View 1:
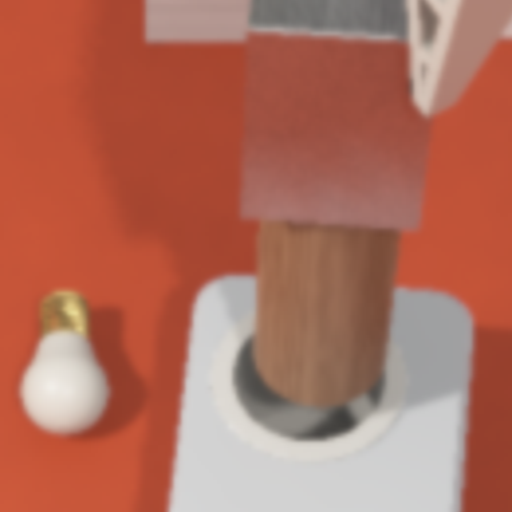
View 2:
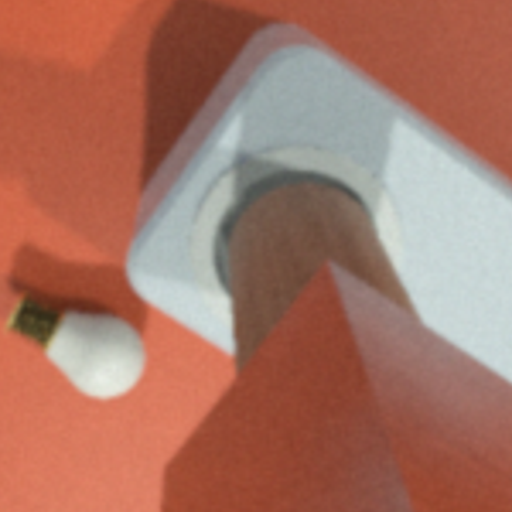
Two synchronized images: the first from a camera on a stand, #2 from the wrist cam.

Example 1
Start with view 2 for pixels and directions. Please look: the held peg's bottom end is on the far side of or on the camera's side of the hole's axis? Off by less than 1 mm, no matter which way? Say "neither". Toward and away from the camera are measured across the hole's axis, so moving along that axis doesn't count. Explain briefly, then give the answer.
View 2: tip at x=303, y=256, hole at x=296, y=251
View 1: tip at x=320, y=350, hole at x=308, y=376
Let g be the gap along the axis, d the offset away from view 2's camera, and s the offset to the right in view 2
s ≈ 1.0 mm
In view 2 it looks 1.3 mm out along the axis: 0.33 g + 0.95 d - 0.01 s = 1.3
In view 1 it looks 5.9 mm out along the axis: 0.54 g - 0.64 d - 0.55 s = 5.9
Solving: g = 9.6 mm, d = -2.0 mm
Answer: camera's side
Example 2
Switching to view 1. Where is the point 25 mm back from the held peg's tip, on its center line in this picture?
x=325, y=286
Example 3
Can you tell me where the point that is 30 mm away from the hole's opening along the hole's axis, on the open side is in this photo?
x=314, y=300
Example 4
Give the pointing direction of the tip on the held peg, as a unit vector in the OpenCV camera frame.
[0.07, 0.46, 0.88]
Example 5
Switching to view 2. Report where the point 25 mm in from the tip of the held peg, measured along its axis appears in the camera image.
x=316, y=303
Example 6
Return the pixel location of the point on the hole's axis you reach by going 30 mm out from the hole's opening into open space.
x=310, y=305
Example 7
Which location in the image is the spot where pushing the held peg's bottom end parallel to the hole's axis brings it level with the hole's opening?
x=299, y=241
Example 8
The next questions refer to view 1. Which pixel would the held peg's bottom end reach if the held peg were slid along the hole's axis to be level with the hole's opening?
x=318, y=373
